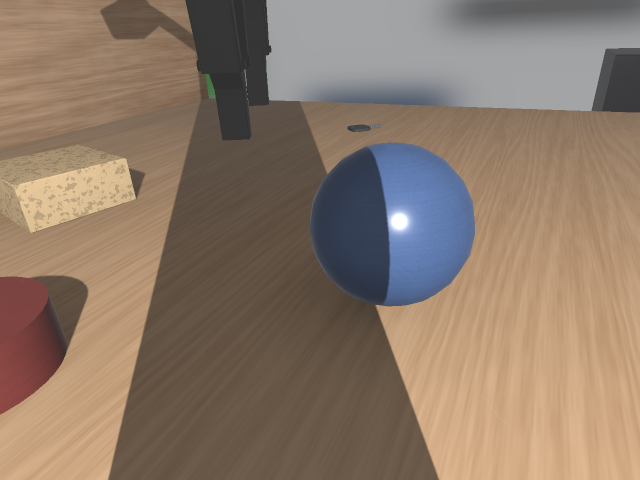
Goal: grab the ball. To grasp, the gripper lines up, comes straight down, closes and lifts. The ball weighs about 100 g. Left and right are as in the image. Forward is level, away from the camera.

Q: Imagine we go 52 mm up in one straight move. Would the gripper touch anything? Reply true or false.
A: false
